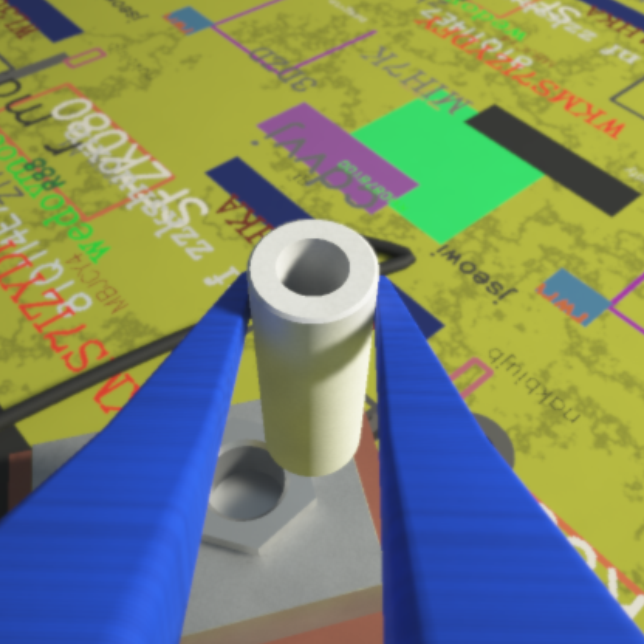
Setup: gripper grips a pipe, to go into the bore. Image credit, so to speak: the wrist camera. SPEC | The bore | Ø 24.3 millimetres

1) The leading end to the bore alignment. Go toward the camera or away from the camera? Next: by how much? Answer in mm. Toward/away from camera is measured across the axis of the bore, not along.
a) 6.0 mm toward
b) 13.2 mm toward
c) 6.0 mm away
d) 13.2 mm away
d
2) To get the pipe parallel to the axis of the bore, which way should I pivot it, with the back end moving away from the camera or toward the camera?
Away
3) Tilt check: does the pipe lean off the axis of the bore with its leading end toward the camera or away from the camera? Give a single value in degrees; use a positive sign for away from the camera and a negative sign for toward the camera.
5
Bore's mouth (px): x=244, y=478
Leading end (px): x=312, y=431
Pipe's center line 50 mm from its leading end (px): x=312, y=319
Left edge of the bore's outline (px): x=203, y=483
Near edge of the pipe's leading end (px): x=317, y=476
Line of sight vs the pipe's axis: 26 deg
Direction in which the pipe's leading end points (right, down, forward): [-0.06, 0.59, 0.81]
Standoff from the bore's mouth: 45.6 mm
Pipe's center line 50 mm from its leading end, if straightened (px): x=312, y=301
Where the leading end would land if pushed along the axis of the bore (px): x=312, y=512
